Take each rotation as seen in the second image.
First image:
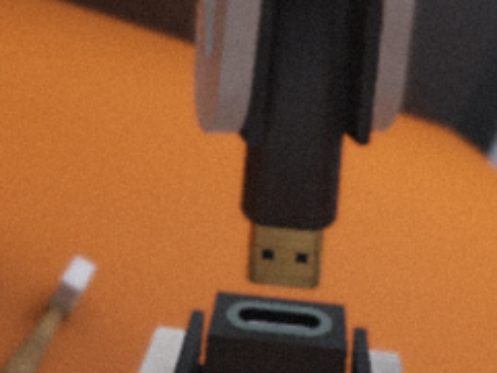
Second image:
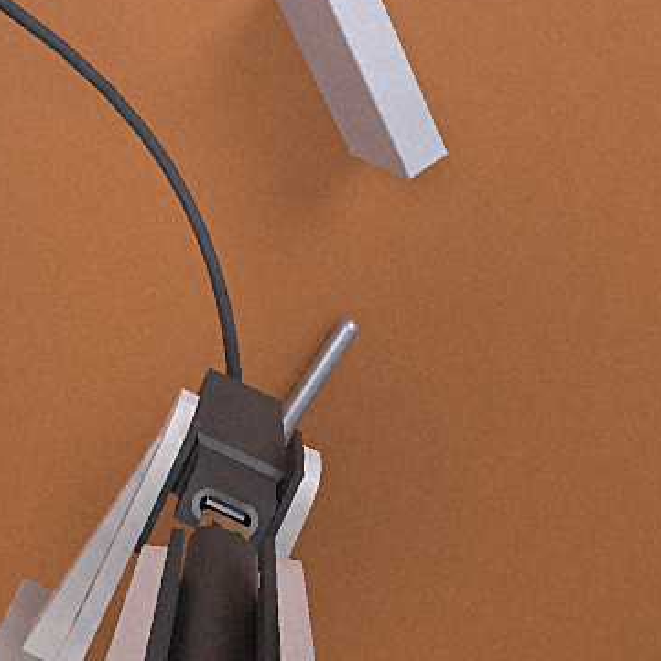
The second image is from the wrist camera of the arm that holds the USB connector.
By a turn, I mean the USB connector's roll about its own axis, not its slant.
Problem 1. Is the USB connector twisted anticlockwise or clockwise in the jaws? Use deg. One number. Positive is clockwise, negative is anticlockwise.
+20
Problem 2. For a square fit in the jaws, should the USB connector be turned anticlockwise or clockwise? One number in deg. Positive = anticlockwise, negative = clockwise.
+20
